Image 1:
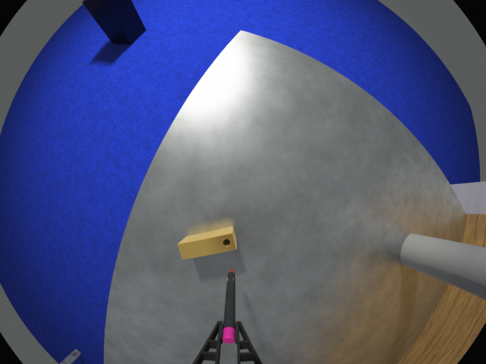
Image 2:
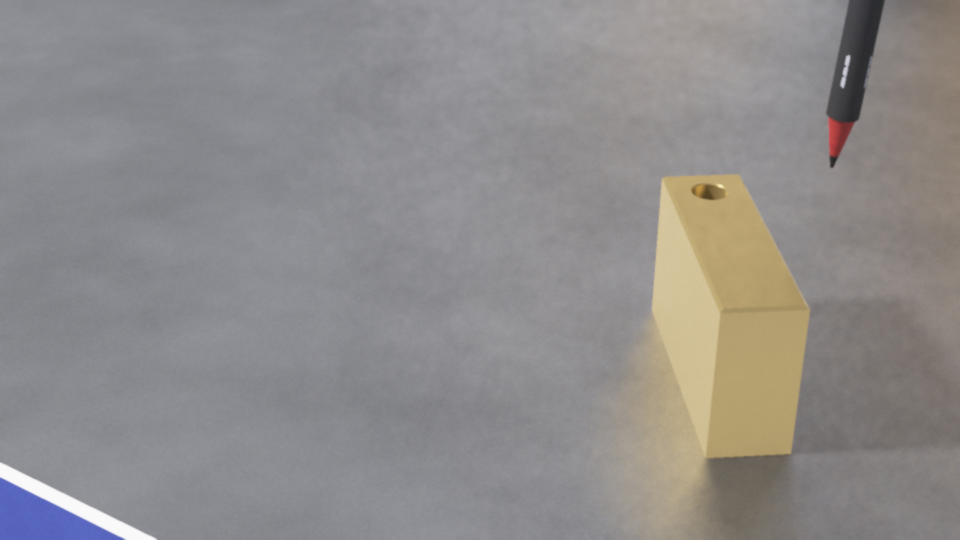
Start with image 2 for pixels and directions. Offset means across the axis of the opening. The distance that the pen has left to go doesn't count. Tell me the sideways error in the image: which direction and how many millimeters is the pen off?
Right, 30.6 mm
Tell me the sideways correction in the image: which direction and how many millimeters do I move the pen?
Left, 30.6 mm
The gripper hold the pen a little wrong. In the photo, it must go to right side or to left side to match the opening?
Left side
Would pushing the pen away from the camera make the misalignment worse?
Yes
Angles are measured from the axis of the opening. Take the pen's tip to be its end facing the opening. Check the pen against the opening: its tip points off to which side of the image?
Left
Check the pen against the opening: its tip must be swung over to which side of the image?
Right
